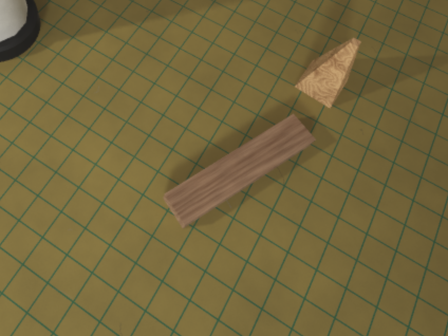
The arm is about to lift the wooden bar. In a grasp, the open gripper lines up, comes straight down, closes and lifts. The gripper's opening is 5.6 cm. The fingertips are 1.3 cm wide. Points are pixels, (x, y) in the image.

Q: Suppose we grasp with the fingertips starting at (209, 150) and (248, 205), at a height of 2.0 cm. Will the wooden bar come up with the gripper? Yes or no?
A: No
